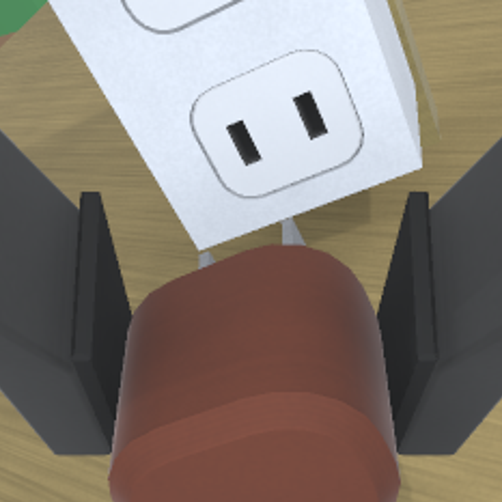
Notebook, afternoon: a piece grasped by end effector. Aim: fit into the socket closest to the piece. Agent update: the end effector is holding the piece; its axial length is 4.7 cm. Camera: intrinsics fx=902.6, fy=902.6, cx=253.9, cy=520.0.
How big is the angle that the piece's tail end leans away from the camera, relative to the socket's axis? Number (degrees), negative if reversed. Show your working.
Tip at [254, 252]
30 mm back along its center line: [254, 399]
If it were straight, that would be at [239, 403]
The difference has a component of 4.6 px nearer to the camera
At about 5.86 px/mm, that's 4.6 / 5.86 = 0.8 mm
Its tail end leans asin(0.8 / 30) = 2° that way, so its tip points further from the camera
Answer: -2
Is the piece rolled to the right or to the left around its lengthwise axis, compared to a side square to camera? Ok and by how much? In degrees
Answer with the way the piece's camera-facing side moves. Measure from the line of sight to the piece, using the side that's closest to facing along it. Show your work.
Across its tip, its midline runs from [209, 270] to [300, 233]
Square to the camera, that would run from [204, 252] to [304, 252]
So it's rolled about 25° to the left
Answer: Left, 25 deg
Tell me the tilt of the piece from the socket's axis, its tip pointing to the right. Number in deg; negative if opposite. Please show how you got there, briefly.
Tip at [254, 252]
30 mm back along its center line: [254, 399]
If it were straight, that would be at [239, 403]
The difference has a component of 14.5 px to the right
At about 8.25 px/mm, that's 14.5 / 8.25 = 1.8 mm
Its tail end leans asin(1.8 / 30) = 3° that way, so its tip points to the left
Answer: -3
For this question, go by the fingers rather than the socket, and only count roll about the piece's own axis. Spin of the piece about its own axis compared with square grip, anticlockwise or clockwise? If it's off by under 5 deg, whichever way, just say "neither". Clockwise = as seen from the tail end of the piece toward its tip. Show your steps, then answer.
Across its tip, its midline runs from [209, 270] to [300, 233]
Square in the fingers, that would run from [204, 252] to [304, 252]
So it's rolled about 25° anticlockwise
Answer: Anticlockwise
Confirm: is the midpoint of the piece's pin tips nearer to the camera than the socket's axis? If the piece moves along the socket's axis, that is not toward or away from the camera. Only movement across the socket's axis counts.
Yes
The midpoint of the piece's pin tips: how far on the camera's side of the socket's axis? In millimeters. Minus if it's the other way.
4.9
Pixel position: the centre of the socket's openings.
[276, 129]
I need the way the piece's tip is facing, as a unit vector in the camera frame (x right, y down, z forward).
[0.00, -0.78, 0.62]
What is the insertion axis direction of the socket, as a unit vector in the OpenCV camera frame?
[0.06, -0.79, 0.61]
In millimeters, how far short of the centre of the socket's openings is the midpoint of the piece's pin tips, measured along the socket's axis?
41.8 mm
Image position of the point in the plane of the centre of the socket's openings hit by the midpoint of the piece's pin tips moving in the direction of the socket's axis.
[269, 101]
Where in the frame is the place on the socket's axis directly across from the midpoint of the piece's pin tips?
[263, 281]
